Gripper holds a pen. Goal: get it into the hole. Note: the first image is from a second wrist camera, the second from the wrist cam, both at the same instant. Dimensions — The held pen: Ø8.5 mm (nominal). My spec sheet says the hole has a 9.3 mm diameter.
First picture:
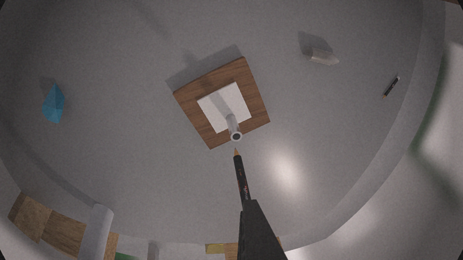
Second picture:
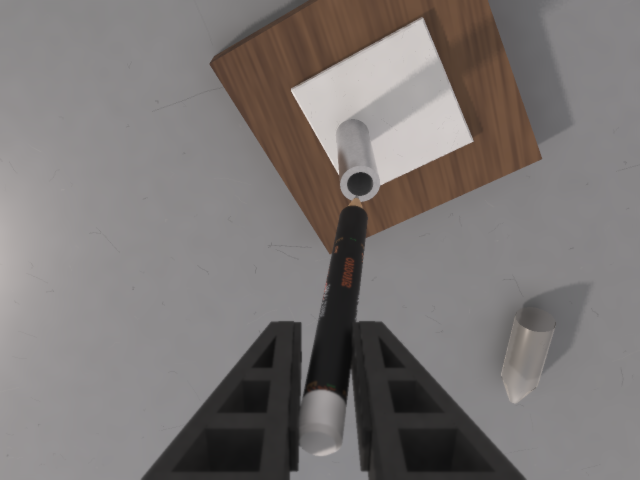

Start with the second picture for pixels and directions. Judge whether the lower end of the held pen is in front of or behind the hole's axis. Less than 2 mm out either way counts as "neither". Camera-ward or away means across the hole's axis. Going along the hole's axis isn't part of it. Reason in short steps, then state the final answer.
The second picture: leading end at (357, 196), hole at (360, 184)
The first picture: leading end at (235, 147), hole at (236, 136)
Let g be the gap along the axis, d the offset away from the second picture's camera, and s the offset to the right in the second picture
s ≈ -1.7 mm
In the second picture it looks 3.7 mm out along the axis: 0.45 g + 0.89 d + 0.01 s = 3.7
In the first picture it looks 11.0 mm out along the axis: 0.58 g + 0.13 d - 0.8 s = 11.0
Solving: g = 17.7 mm, d = -4.8 mm
Final answer: in front
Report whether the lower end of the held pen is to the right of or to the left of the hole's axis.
left
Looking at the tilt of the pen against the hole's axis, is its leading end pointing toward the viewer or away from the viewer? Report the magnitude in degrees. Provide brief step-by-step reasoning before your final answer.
If it were straight, the pen would be seen about 28° from end-on
It's seen about 27° from end-on
Its back end leans 28 - 27 = 1° toward the viewer, so its leading end points away from the viewer
Final answer: away, 1°
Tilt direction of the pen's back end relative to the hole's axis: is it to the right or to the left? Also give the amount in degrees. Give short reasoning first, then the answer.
Leading end at (357, 196)
50 mm back along its center line: (342, 289)
If it were straight, that would be at (370, 291)
The difference has a component of 27.8 px to the left
At about 4.11 px/mm, that's 27.8 / 4.11 = 6.8 mm
Its back end leans asin(6.8 / 50) = 8° that way, so its leading end points to the right
Final answer: left, 8°
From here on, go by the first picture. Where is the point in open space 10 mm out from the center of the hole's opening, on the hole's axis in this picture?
(238, 141)
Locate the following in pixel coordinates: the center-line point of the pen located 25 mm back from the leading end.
(239, 166)
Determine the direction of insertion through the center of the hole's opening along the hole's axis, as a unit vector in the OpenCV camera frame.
[-0.15, -0.52, 0.84]
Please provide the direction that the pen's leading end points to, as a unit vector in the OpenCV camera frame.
[-0.13, -0.63, 0.76]
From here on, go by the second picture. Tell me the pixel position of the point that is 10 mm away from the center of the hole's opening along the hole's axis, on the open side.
(362, 197)
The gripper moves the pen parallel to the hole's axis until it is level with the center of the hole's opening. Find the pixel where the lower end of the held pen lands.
(353, 172)
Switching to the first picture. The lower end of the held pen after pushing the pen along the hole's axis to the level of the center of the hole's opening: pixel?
(232, 138)
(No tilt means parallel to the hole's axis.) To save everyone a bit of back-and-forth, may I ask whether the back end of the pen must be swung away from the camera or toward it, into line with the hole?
Toward
